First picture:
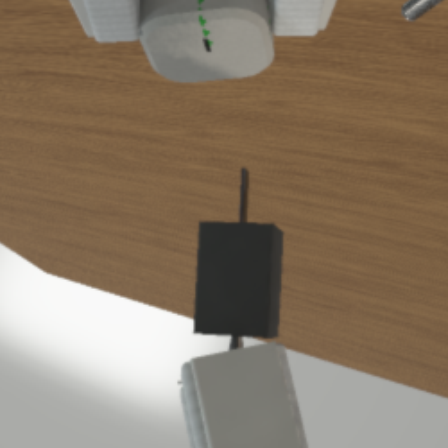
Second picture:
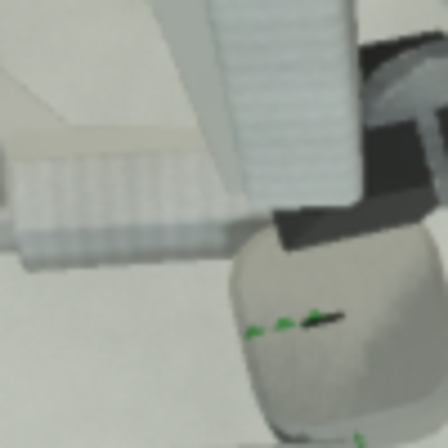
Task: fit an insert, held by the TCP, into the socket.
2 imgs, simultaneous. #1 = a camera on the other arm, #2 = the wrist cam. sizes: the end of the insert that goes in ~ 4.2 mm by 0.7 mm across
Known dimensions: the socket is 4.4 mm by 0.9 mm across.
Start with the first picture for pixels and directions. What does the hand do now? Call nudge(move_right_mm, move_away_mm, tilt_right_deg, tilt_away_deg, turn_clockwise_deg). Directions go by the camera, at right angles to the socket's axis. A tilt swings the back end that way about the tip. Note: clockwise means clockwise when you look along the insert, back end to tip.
nudge(-6.0, -1.0, 3, -16, 2)
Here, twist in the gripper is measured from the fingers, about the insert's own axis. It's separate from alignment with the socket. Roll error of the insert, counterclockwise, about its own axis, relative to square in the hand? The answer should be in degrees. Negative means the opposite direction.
14
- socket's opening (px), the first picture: (207,45)
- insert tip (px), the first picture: (245,169)
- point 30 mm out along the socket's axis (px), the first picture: (208,202)
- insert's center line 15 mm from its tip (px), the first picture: (241,262)
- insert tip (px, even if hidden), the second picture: (312,195)
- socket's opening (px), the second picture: (322,320)
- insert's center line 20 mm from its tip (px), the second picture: (366,138)
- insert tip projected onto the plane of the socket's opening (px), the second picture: (327,260)
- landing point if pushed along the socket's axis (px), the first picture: (241,48)
